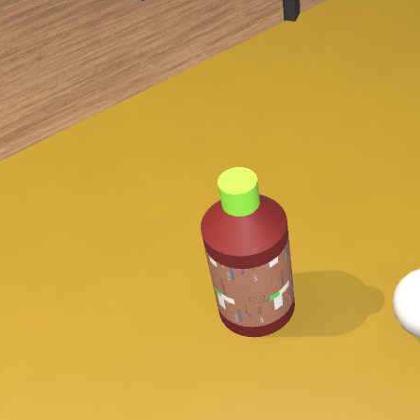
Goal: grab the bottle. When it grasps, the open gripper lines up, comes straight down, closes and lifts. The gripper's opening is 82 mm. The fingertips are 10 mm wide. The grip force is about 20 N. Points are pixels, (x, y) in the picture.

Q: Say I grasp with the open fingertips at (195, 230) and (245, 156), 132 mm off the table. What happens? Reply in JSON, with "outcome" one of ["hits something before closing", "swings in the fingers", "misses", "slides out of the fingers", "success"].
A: {"outcome": "slides out of the fingers"}
